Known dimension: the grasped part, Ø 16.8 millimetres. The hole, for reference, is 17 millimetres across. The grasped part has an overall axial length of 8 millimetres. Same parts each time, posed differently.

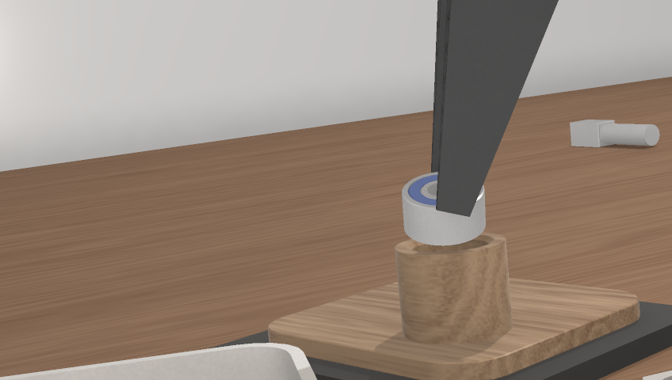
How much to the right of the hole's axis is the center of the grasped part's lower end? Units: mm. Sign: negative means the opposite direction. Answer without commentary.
-0.7

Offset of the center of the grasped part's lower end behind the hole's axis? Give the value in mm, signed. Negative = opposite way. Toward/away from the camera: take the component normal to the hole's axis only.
-10.0

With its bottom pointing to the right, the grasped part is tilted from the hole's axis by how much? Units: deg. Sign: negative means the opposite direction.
-2

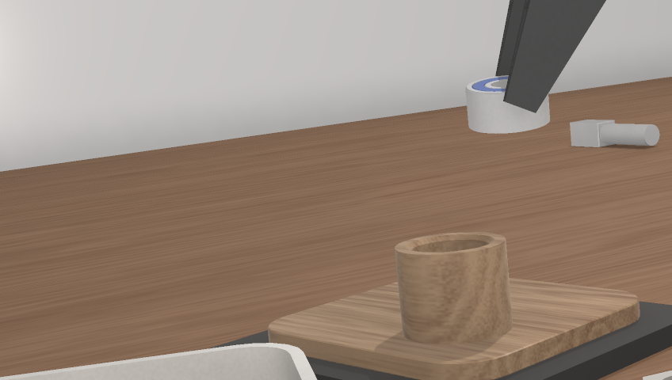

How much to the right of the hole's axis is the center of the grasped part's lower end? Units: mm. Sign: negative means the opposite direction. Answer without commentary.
14.5

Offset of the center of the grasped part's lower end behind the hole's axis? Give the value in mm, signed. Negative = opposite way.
-3.4

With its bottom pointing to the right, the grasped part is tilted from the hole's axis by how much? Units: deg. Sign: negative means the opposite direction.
0

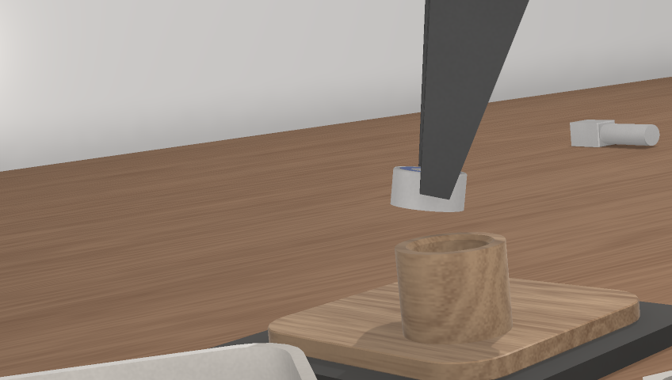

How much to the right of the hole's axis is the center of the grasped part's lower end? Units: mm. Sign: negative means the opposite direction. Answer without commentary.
-4.3

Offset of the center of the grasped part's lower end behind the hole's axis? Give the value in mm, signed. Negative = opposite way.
16.9

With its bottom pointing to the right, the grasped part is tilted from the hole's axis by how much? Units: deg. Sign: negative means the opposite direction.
-10

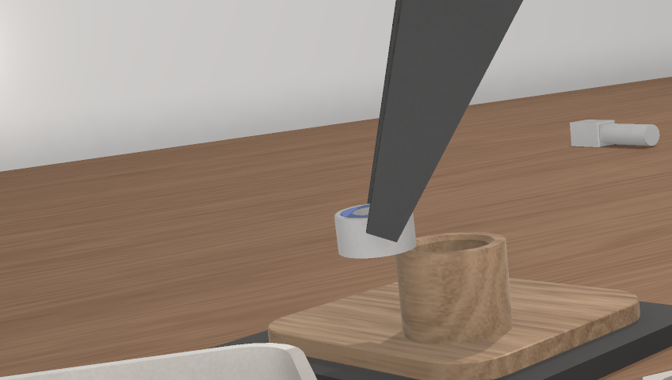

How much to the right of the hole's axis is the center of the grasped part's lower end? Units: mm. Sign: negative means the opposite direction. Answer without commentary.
-15.5

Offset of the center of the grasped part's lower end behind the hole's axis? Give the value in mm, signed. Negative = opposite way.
-1.4

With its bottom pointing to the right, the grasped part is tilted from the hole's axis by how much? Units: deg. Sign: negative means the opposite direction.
1

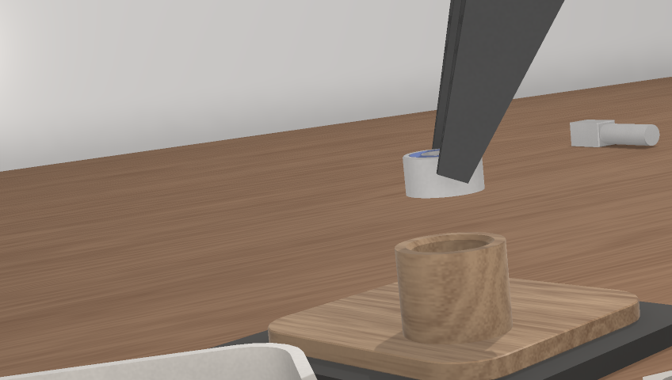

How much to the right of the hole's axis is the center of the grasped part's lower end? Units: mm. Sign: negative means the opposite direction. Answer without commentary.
0.0

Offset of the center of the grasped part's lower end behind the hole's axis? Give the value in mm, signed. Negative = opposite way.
0.0

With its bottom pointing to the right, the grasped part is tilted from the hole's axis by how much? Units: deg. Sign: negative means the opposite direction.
0

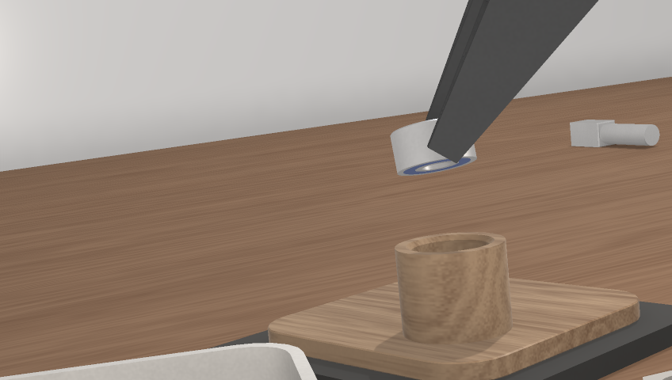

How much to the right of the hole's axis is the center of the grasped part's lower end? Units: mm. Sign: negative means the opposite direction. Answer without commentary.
-1.2

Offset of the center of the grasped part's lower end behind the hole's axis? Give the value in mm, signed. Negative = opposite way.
-6.2

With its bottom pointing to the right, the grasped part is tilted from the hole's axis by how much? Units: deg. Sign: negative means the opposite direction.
6

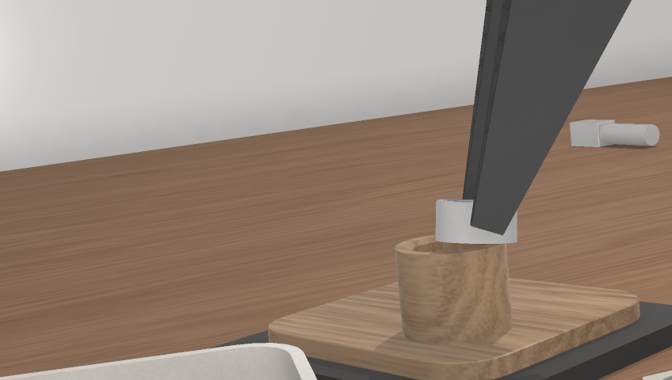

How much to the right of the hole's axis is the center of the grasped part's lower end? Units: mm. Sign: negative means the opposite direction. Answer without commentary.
5.5

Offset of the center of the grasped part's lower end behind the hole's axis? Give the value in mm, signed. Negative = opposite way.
-7.9

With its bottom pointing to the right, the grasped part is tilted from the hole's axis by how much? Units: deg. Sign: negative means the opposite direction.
-6

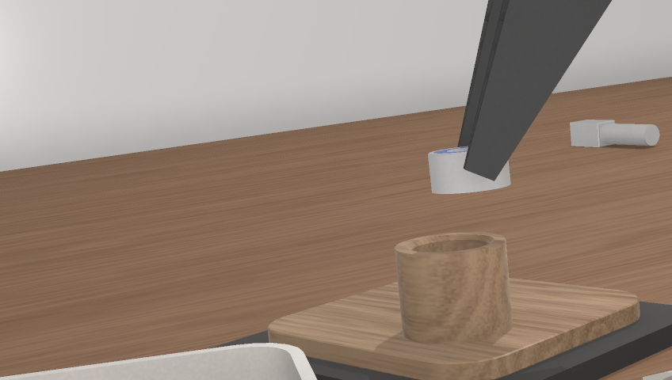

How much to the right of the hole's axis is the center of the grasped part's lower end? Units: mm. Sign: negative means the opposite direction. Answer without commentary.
5.5

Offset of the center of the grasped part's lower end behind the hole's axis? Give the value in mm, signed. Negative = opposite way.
-0.1

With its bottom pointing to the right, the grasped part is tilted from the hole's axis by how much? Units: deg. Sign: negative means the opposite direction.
1
